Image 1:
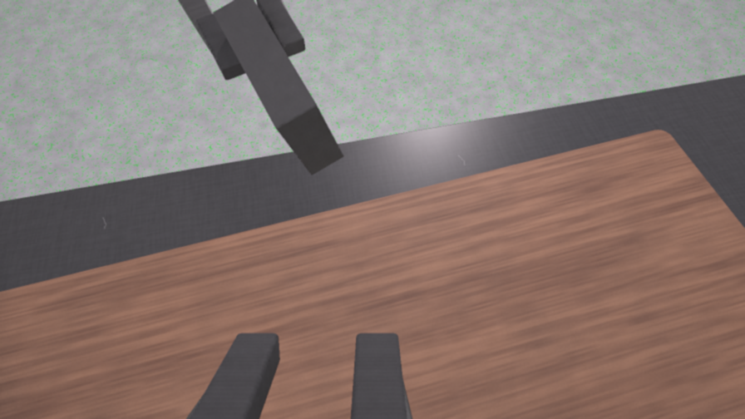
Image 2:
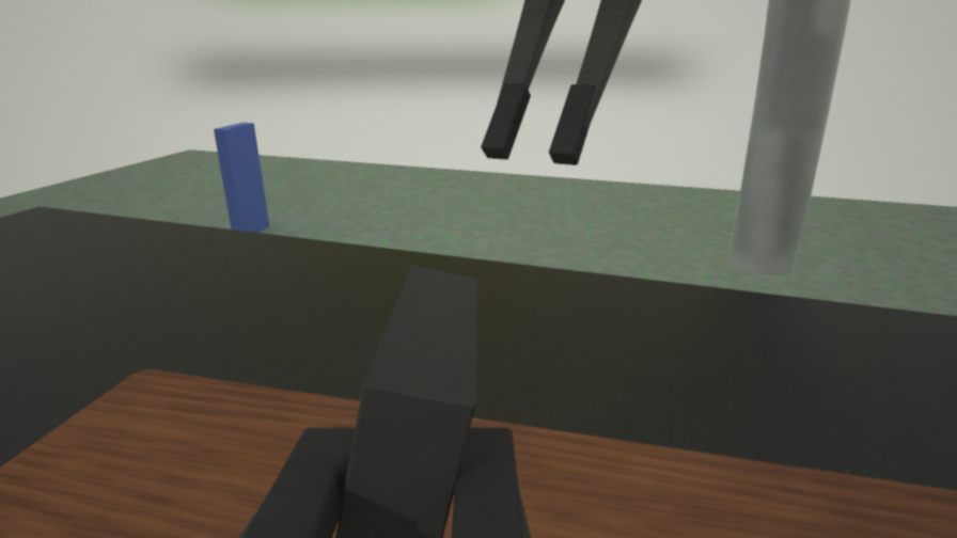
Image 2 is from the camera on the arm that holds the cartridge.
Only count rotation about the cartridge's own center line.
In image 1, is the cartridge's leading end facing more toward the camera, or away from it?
Toward
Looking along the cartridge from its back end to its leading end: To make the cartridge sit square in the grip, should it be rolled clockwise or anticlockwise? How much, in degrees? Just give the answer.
12° anticlockwise
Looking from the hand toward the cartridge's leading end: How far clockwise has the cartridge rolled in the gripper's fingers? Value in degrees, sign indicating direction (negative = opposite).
12
